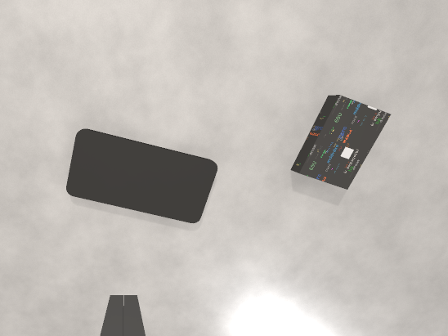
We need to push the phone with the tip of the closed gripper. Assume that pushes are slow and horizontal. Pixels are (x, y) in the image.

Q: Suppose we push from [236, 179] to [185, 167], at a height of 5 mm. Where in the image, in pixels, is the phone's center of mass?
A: [141, 177]

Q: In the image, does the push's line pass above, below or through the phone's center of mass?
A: Above it

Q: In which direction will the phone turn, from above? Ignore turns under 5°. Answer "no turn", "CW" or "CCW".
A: CCW
